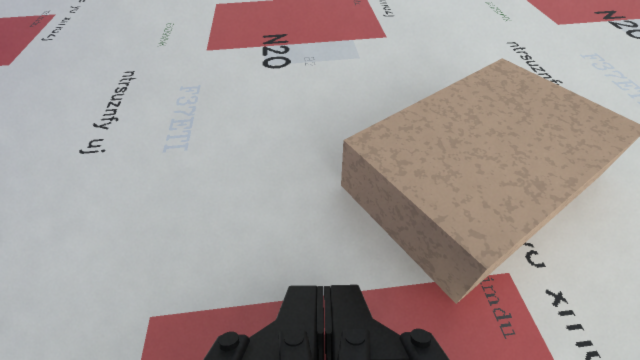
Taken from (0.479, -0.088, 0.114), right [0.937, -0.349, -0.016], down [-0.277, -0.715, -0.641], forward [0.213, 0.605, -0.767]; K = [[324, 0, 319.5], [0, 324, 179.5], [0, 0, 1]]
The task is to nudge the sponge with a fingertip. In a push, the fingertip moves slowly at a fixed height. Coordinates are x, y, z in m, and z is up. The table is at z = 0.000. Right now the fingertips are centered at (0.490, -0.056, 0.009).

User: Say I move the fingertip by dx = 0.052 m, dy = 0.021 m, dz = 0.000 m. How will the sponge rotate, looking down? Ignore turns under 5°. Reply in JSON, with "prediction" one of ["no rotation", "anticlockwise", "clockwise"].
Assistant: {"prediction": "no rotation"}
